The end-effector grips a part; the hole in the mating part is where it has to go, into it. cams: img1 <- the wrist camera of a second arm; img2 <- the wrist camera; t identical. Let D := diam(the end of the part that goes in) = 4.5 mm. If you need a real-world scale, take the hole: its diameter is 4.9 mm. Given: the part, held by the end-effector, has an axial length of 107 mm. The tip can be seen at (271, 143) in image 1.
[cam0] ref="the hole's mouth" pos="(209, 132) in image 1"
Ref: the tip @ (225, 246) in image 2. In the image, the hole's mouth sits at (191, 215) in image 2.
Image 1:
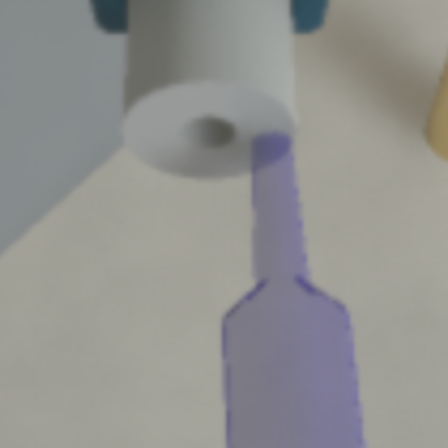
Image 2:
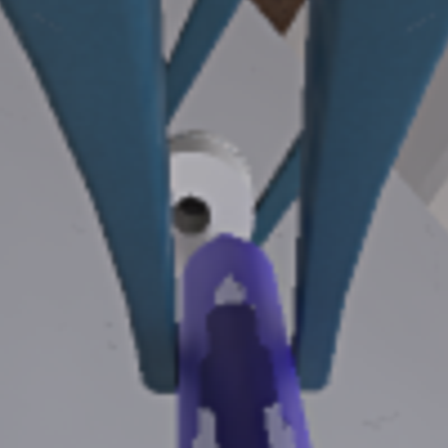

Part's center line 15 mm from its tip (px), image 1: (283, 296)
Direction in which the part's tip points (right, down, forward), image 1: [-0.04, -0.79, 0.61]
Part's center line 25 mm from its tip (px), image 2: (230, 301)
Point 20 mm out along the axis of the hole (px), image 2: (185, 248)
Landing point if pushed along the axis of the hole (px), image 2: (225, 246)
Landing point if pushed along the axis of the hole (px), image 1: (271, 139)

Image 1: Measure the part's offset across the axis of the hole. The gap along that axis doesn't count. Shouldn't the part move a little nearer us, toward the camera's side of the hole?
Yes

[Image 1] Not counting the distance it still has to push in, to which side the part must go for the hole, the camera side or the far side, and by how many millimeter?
To the camera side, 1.1 mm.

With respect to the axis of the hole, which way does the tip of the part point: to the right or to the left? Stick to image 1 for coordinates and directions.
Left

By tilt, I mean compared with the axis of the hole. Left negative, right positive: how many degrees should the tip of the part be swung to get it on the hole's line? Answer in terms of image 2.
2°

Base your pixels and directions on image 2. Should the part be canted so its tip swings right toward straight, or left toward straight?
Right
